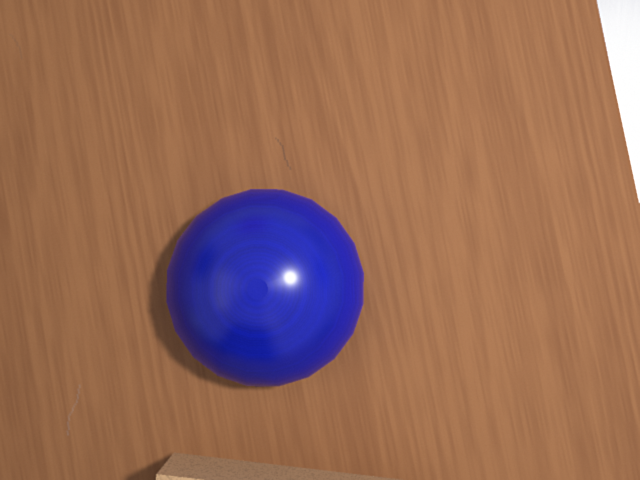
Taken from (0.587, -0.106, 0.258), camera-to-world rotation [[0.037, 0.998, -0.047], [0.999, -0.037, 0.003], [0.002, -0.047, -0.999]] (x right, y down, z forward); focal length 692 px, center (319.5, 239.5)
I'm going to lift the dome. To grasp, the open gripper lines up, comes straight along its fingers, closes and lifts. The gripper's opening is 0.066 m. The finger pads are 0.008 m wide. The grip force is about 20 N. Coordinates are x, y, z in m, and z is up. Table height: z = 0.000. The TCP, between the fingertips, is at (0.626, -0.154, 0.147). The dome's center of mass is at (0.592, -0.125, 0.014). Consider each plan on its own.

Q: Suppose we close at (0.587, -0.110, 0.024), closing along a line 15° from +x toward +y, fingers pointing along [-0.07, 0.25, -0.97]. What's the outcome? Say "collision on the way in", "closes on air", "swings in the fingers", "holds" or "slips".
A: slips

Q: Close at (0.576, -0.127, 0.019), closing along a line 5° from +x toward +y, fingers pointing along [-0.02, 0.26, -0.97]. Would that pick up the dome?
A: No
